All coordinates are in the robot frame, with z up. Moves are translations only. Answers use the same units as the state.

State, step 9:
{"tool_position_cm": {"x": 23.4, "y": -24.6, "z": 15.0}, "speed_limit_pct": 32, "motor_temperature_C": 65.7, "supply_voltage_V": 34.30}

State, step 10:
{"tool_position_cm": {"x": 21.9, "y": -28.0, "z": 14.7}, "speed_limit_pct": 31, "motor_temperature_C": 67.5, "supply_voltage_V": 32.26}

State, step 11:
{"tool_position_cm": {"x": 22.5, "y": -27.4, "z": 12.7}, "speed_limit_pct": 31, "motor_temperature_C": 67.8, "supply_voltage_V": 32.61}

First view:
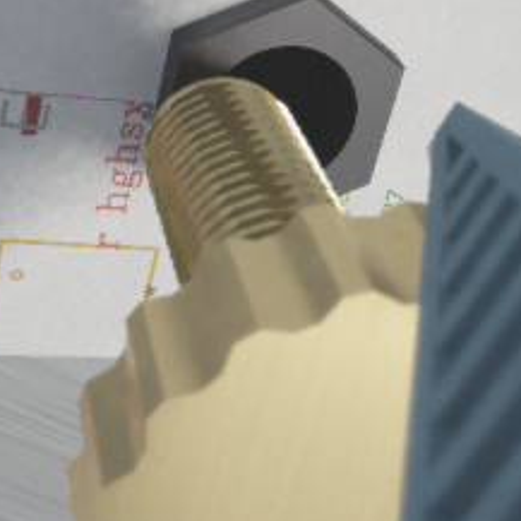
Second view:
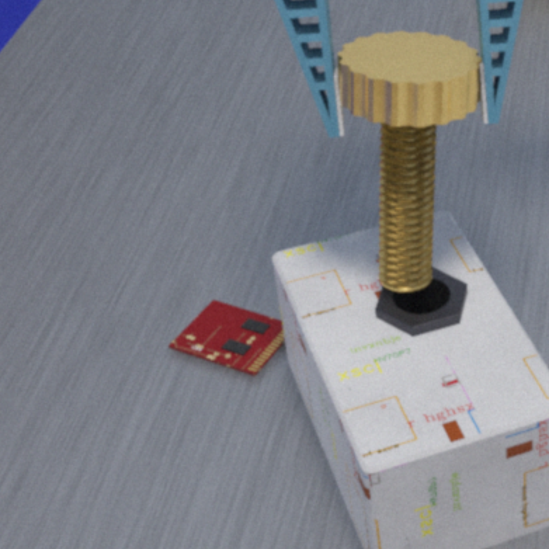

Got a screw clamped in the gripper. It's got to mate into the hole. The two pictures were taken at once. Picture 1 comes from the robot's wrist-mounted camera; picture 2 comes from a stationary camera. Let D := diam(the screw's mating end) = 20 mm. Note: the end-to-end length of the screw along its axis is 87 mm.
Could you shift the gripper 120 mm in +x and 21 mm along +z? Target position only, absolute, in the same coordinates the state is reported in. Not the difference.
{"x": 34.5, "y": -27.4, "z": 14.8}
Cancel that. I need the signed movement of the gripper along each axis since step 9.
{"x": -0.9, "y": -2.8, "z": -2.3}
